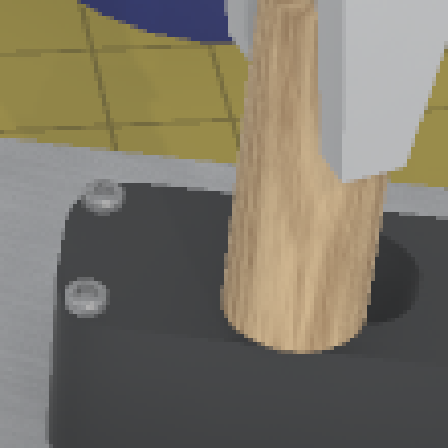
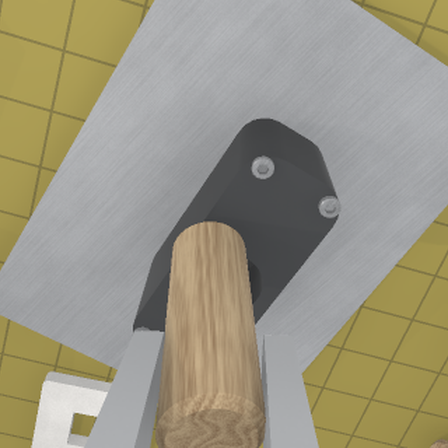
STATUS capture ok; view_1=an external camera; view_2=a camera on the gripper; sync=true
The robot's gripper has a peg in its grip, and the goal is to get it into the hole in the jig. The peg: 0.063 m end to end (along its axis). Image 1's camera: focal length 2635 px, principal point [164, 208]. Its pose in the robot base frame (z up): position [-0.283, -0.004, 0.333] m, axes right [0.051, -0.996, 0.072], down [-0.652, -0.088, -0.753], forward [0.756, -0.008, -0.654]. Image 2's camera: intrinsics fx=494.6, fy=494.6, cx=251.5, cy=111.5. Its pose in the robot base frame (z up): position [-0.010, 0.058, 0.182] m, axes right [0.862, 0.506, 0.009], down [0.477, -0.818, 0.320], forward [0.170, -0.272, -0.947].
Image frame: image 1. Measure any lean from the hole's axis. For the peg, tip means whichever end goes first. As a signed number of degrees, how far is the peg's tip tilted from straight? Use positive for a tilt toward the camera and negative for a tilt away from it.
+6°
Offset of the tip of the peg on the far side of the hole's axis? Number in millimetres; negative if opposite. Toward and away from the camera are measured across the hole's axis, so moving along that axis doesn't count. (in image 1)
-13.0
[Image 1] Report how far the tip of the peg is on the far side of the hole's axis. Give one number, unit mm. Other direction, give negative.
-13.0
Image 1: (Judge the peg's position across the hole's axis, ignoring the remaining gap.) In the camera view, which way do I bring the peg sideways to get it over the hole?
To the right
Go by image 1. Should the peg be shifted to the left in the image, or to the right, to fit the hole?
It should be shifted to the right.
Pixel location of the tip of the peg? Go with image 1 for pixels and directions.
[292, 315]
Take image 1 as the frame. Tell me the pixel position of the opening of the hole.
[351, 275]
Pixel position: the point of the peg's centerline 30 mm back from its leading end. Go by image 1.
[313, 161]
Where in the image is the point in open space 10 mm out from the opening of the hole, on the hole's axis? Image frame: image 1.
[358, 229]
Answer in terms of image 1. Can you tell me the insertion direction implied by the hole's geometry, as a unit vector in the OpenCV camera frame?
[-0.07, 0.75, 0.65]
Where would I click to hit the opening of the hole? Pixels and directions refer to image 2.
[227, 283]
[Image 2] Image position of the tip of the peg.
[209, 248]
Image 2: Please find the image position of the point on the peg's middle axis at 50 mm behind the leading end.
[211, 385]
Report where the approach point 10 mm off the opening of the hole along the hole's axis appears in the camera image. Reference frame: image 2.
[226, 304]
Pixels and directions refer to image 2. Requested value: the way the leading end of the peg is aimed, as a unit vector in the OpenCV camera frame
[-0.09, -0.37, 0.93]
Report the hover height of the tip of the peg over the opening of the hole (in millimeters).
1.1 mm
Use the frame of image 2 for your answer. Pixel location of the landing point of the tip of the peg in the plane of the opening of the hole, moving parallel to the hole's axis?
[209, 246]
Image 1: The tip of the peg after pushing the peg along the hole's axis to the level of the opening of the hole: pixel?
[291, 320]
